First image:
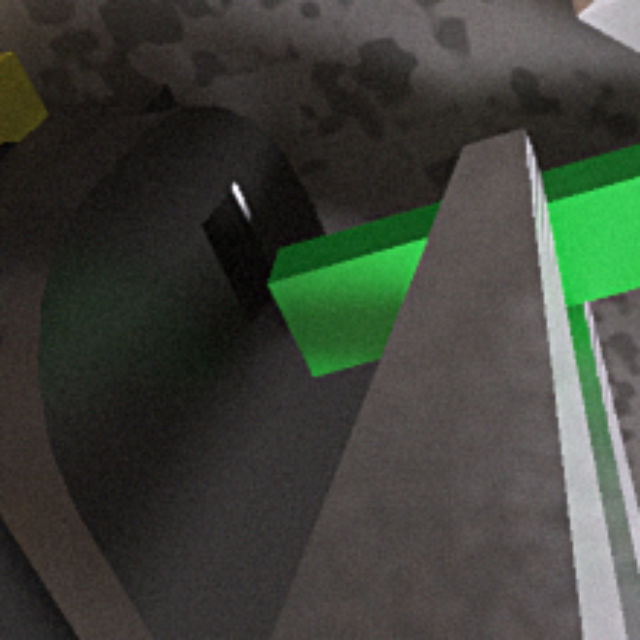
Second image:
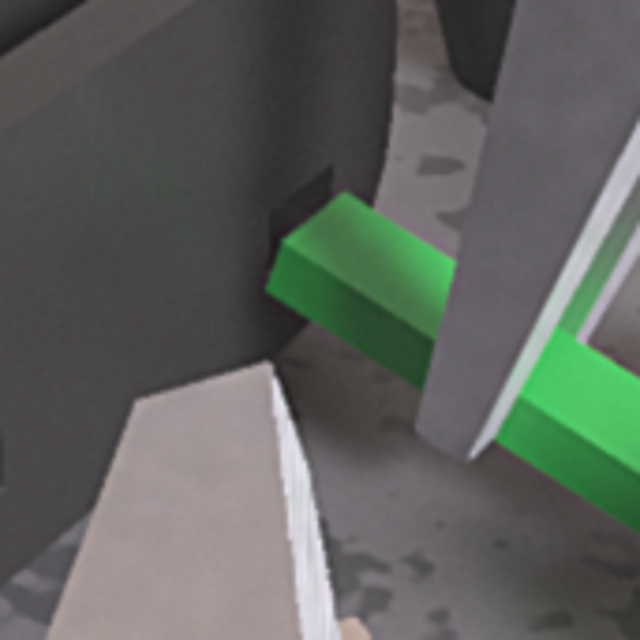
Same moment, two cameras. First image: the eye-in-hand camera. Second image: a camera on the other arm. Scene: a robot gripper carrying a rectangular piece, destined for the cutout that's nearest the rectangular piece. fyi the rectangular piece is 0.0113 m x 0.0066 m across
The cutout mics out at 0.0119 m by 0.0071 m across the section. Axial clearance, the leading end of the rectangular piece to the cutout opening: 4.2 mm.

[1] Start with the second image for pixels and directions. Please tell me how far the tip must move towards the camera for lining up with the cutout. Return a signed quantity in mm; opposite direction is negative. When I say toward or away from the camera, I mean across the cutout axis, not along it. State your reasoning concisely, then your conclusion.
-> The second image: tip at (305, 240), cutout at (302, 217)
The first image: tip at (296, 312), cutout at (244, 256)
Let g be the gap along the axis, d the offset away from the second image's camera, and s the offset downward in the second image
s ≈ 2.0 mm
In the second image it looks 1.1 mm out along the axis: 0.9 g + 0.44 d = 1.1
In the first image it looks 6.3 mm across the axis (down is positive): -0.99 d + 0.12 s = 6.3
Solving: g = 4.2 mm, d = -6.1 mm
Final answer: -6.1
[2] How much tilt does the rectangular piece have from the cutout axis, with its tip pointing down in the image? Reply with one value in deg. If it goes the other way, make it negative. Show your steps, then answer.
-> Tip at (305, 240)
30 mm back along its center line: (556, 402)
If it were straight, that would be at (571, 339)
The difference has a component of 64.9 px down in the image
At about 10.42 px/mm, that's 64.9 / 10.42 = 6.2 mm
Its tail end leans asin(6.2 / 30) = 12° that way, so its tip points up in the image
Final answer: -12
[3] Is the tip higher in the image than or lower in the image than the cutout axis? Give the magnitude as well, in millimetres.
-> lower, 2.0 mm
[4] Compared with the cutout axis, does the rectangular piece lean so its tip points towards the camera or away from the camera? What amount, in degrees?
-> towards, 9°
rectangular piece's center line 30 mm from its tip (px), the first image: (587, 230)
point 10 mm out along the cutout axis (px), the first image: (331, 243)
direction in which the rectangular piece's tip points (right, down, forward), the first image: [-0.95, 0.28, 0.15]
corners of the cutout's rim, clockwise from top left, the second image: (271, 213), (335, 163), (332, 222), (269, 273)
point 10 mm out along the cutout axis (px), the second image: (386, 248)
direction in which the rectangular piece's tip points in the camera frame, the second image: [-0.80, -0.54, 0.27]
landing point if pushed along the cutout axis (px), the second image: (270, 227)
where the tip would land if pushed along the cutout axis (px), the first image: (259, 317)
